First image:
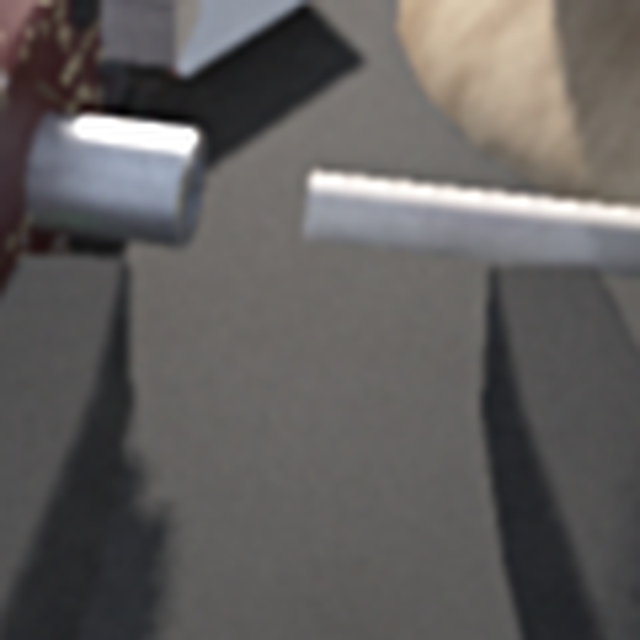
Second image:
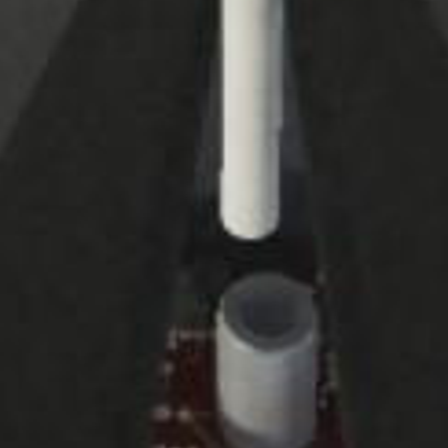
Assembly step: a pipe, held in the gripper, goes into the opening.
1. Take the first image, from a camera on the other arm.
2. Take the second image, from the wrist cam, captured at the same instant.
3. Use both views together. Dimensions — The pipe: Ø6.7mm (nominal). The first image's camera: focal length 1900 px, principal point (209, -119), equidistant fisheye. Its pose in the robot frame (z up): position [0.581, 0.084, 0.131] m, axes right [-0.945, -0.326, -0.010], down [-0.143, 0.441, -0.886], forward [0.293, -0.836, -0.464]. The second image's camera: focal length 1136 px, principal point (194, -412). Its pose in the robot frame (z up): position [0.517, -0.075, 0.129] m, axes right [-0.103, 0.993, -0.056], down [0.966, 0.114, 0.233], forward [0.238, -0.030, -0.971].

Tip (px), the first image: (310, 206)
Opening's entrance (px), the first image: (193, 190)
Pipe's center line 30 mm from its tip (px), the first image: (604, 240)
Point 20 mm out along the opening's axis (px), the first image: (389, 215)
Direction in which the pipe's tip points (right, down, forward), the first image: [-0.97, -0.10, 0.20]
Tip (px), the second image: (250, 216)
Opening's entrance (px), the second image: (268, 310)
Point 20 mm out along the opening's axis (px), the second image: (271, 169)
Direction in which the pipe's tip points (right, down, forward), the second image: [0.00, 0.97, 0.23]
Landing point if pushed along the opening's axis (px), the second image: (249, 296)
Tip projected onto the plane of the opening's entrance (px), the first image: (199, 192)

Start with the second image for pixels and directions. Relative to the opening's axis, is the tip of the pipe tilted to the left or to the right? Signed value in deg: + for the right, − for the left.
0

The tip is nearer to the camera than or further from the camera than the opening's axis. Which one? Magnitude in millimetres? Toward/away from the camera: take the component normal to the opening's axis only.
Further, 1.9 mm

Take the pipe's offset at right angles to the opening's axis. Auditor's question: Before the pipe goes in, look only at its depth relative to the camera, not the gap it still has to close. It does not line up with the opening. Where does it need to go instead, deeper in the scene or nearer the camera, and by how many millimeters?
Nearer the camera, 1.9 mm

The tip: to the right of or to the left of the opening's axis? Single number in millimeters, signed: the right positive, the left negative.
-2.4

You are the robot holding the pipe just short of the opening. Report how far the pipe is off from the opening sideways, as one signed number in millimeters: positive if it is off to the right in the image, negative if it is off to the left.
-2.4 mm

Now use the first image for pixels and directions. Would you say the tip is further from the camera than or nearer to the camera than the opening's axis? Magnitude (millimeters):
Further, 3.0 mm

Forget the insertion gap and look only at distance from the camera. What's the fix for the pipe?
Move it toward the camera.
